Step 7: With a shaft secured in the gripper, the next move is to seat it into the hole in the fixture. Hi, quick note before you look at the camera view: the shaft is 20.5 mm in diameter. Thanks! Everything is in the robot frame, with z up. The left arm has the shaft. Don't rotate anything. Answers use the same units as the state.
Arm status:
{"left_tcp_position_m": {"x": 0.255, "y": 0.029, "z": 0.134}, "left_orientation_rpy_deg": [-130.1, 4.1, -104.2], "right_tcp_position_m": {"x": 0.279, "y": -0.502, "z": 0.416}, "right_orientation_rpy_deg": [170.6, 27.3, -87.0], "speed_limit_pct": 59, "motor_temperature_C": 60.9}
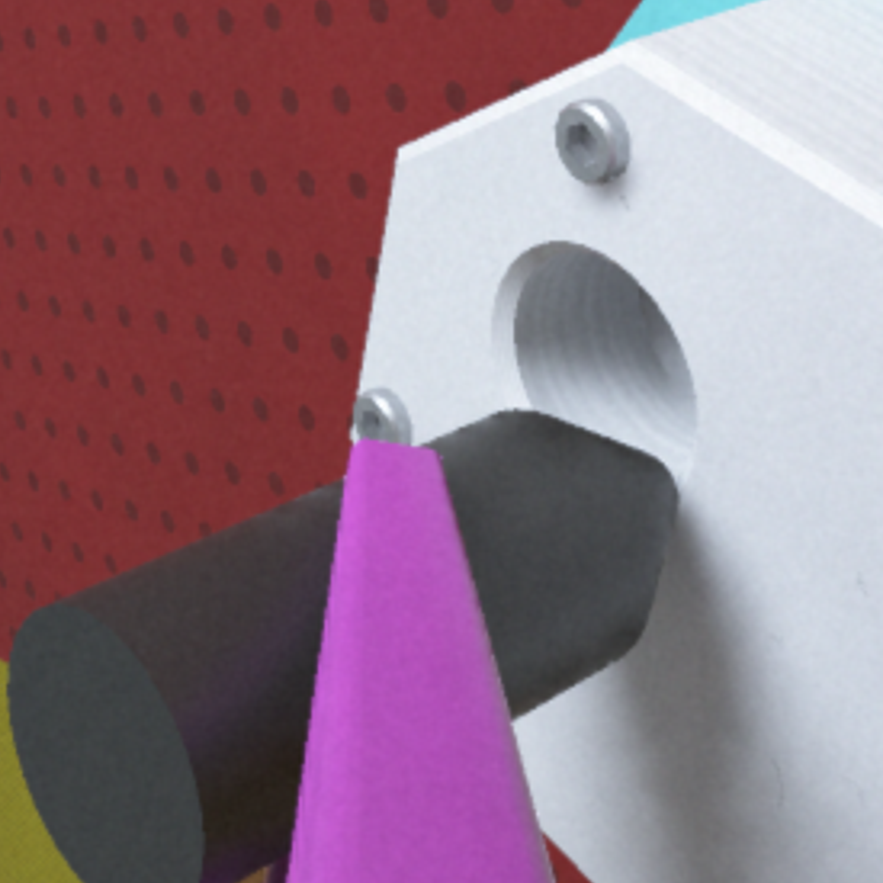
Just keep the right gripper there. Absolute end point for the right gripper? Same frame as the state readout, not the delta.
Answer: {"x": 0.279, "y": -0.502, "z": 0.416}
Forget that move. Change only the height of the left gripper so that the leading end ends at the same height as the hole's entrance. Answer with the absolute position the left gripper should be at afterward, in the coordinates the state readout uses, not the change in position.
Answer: {"x": 0.255, "y": 0.029, "z": 0.134}
